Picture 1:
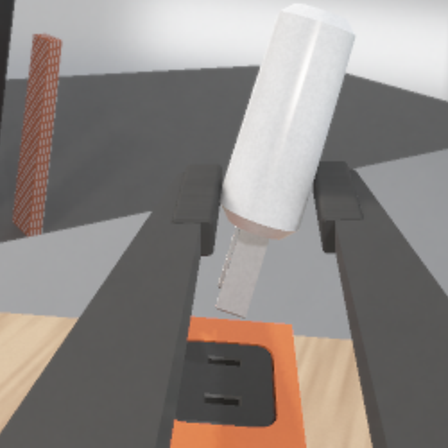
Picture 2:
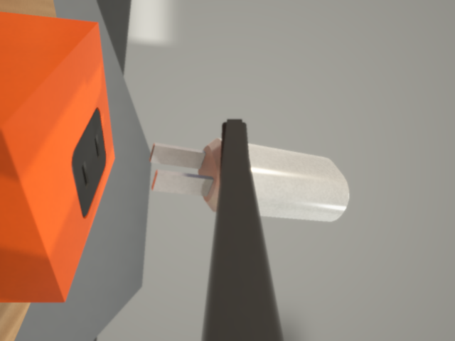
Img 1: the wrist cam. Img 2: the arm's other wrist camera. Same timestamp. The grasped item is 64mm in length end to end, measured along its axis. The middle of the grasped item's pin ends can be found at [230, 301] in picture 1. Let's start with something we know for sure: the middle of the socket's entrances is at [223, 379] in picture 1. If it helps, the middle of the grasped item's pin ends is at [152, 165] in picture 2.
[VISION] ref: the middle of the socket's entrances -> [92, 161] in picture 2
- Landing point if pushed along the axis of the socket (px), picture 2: [91, 162]
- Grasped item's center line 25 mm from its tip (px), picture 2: [233, 176]
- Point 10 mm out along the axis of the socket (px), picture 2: [129, 163]
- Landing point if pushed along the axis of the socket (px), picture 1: [223, 381]
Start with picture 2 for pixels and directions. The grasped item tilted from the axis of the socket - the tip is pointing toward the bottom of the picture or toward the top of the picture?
Up
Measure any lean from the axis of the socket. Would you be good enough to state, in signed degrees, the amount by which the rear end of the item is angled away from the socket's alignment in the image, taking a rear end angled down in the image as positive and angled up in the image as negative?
+5°
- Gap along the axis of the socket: 16.4 mm
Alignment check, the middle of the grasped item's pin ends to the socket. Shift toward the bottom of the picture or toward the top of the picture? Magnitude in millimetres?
0.4 mm up
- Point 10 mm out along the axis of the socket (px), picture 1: [228, 330]
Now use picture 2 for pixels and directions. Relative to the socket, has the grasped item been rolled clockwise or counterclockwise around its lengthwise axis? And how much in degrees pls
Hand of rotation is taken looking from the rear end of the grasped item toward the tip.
1° clockwise
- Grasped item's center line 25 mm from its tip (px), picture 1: [267, 182]
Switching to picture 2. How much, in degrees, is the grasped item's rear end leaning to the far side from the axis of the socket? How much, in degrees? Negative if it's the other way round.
+15
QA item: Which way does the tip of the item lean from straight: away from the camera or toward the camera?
The tip leans 15° toward the camera.
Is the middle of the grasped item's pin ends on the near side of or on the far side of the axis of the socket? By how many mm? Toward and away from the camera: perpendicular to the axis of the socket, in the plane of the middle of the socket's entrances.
0.6 mm to the near side
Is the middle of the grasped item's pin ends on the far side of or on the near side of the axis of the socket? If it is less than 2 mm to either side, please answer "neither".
neither
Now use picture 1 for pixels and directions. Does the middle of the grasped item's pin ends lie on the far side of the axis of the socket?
No
